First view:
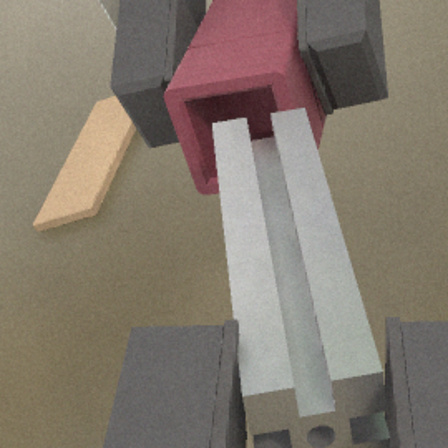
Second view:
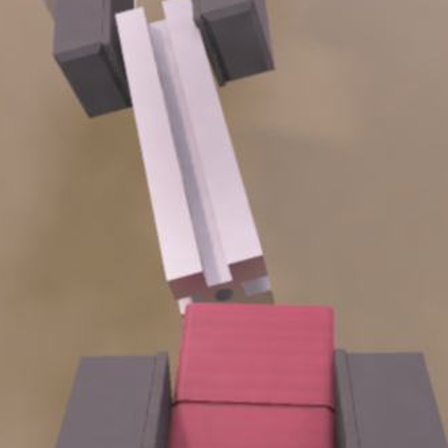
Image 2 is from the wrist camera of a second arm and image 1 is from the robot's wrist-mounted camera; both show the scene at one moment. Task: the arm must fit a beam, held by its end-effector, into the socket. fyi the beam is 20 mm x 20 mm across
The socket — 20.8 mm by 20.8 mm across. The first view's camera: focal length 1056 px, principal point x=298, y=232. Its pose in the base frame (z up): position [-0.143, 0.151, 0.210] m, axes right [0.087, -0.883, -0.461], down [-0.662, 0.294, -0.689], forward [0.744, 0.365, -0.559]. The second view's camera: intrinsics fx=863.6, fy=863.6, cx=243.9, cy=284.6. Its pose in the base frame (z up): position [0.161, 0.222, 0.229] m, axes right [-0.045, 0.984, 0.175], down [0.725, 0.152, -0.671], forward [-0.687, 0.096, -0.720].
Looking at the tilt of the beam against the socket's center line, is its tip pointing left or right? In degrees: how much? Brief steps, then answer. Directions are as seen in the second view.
Tip at x=224, y=295
50 mm back along its center line: x=185, y=133
If it were straight, that would be at x=240, y=130
The difference has a component of 54.5 px left
At about 4.08 px/mm, that's 54.5 / 4.08 = 13.4 mm
Its back end leans asin(13.4 / 50) = 16° that way, so its tip points right
Final answer: 16 deg right
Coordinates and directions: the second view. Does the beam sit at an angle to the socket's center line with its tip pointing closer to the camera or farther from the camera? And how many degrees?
1 deg closer
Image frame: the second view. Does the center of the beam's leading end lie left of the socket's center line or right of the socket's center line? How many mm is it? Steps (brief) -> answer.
Tip at x=224, y=295, socket at x=261, y=345
Gap along the axis ≈ 12.0 mm
Pushed straight in, it lands at x=219, y=343
Its miss has a component of 42.3 px left
Scale that way ≈ 4.94 px/mm
Offset = 42.3 / 4.94 = 8.6 mm
Final answer: 8.6 mm left
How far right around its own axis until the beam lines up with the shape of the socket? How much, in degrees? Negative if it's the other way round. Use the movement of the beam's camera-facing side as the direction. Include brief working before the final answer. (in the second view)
Across its tip, its midline runs from x=178, y=307 to x=269, y=282
Matched to the socket, that would run from x=177, y=304 to x=270, y=286
So it's rolled about 7° left
Final answer: 7
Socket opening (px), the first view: x=238, y=136
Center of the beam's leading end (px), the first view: x=265, y=156
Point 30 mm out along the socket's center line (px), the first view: x=211, y=209
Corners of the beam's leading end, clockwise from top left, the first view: x=211, y=123, x=304, y=107, x=316, y=188, x=227, y=204
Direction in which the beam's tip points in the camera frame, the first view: [-0.12, -0.51, 0.85]
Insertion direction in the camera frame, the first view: [0.14, -0.58, 0.81]
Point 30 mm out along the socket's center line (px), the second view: x=268, y=232
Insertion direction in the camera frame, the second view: [-0.07, 0.80, -0.60]
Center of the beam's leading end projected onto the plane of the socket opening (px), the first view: x=274, y=129
